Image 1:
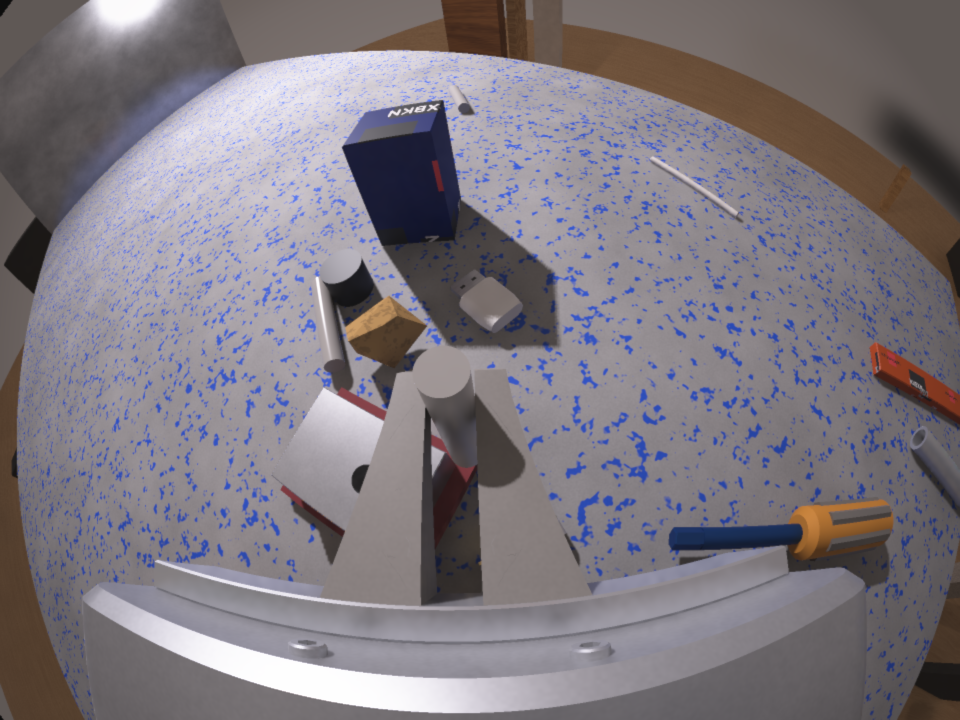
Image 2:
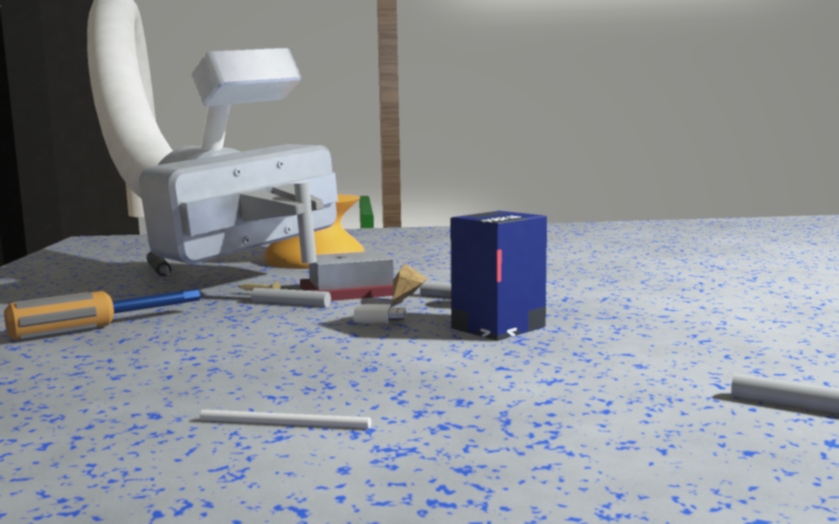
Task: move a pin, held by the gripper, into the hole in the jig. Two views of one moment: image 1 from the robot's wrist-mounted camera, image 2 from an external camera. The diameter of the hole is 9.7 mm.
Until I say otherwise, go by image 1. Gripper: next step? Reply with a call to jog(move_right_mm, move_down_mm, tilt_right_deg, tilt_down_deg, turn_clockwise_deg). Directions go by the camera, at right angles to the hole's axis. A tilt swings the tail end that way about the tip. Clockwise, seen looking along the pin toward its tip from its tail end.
jog(-31.0, 8.5, -4, 0, 0)
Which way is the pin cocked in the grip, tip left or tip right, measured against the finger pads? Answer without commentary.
Right
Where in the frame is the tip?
(466, 451)
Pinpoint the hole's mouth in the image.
(365, 479)
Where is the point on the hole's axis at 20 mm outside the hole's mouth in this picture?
(335, 464)
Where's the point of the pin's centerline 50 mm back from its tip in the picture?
(441, 372)
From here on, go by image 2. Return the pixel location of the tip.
(309, 261)
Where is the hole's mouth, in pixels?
(339, 257)
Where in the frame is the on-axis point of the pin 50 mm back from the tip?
(301, 183)
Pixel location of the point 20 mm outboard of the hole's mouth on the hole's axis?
(338, 227)
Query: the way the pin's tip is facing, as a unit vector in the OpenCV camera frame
[0.06, 0.97, 0.23]
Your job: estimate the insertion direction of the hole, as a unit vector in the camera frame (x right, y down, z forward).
[0.02, 0.98, 0.18]
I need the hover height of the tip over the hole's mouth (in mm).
2 mm
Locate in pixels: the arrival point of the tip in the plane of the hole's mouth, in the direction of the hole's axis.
(309, 265)
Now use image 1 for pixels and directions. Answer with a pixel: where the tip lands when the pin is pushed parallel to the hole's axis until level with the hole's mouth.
(468, 453)
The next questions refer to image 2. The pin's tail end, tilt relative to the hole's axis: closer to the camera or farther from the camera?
Closer
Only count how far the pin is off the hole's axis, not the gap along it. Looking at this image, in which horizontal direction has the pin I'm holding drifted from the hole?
To the left.
